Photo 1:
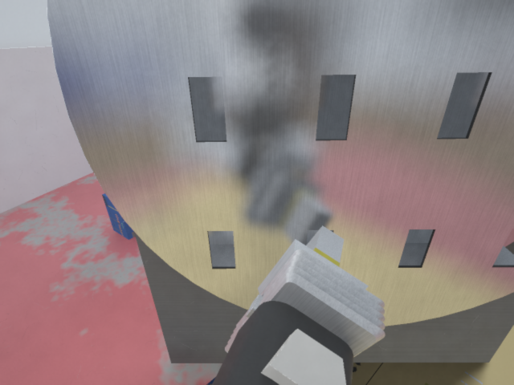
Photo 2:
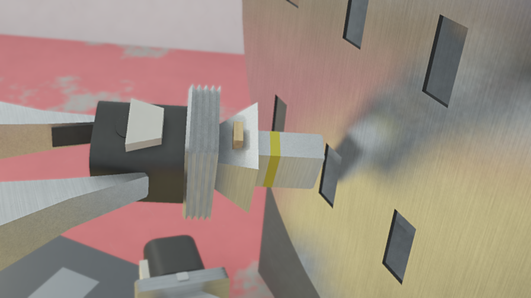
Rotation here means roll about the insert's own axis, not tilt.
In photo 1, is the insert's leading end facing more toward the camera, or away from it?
away

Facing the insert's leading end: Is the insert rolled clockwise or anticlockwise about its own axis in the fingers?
anticlockwise
